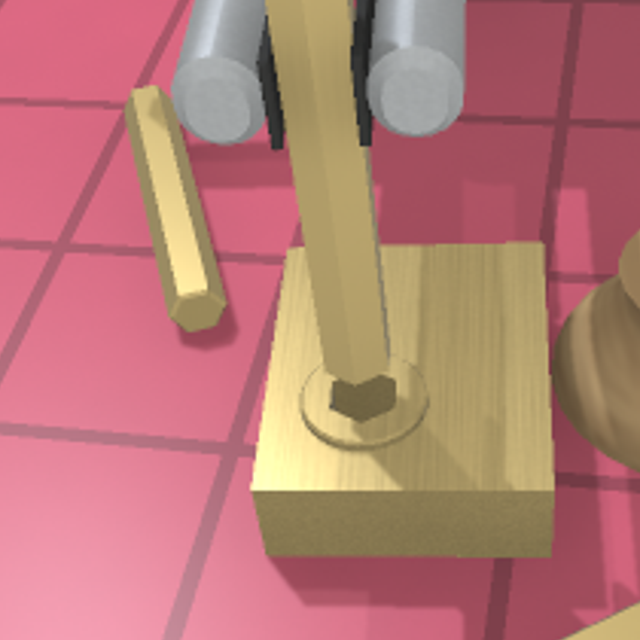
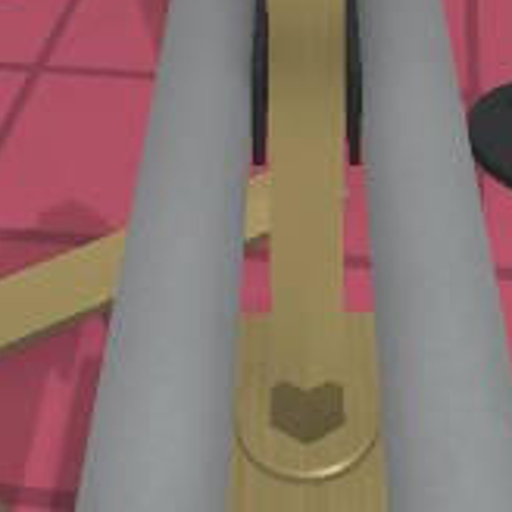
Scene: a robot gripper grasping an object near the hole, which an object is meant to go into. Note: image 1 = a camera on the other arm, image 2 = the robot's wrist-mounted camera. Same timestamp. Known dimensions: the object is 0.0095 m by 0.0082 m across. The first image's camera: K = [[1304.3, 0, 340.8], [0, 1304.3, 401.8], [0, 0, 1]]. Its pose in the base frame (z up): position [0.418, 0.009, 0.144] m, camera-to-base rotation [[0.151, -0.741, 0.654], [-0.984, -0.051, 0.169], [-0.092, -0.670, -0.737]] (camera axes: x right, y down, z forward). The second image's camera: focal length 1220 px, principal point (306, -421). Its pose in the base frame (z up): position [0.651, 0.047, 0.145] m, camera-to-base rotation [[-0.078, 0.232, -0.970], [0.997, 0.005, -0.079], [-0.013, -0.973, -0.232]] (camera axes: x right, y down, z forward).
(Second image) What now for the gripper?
It's lined up and straight, so slide it straight in.
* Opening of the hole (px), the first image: (363, 394)
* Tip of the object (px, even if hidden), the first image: (358, 361)
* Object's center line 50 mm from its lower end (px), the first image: (312, 21)
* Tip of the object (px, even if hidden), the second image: (307, 359)
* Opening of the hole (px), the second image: (306, 405)
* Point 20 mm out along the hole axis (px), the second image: (304, 263)
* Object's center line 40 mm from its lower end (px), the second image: (306, 59)
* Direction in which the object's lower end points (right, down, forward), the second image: [0.00, 0.97, 0.23]
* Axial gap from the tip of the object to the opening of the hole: 6.5 mm
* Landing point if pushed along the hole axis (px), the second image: (307, 404)
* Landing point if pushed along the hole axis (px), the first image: (362, 395)
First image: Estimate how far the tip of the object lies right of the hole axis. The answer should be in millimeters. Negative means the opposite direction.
-0.1
